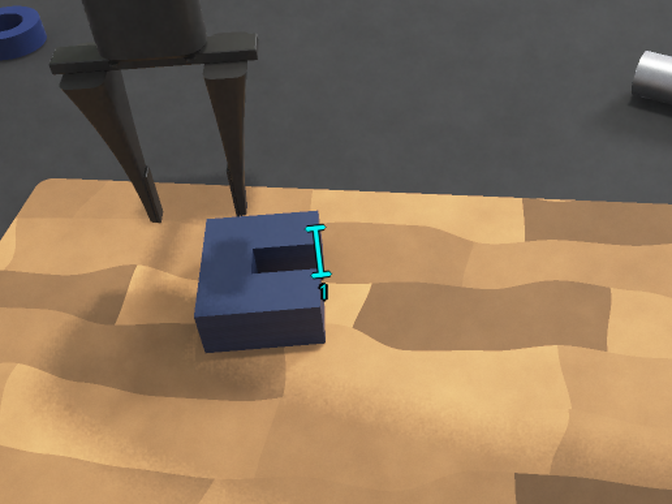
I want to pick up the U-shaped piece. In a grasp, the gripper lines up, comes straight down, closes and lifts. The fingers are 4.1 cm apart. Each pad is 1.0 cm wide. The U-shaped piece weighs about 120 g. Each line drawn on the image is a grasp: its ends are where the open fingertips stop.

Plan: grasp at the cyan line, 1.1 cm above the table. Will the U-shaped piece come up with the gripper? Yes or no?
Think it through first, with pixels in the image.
Open fingertips: (315, 228) and (321, 274)
Way in: clear.
The fingers overlap it by 2.0 cm from their tips.
Width at the pads: 2.8 cm
Once gripped, the pads press on it head-on.
Weight: about 120 g
Center of mass: (259, 279), 4.2 cm horizontally from the middle of where it's gripped
The pads can hold that.
Answer: Yes
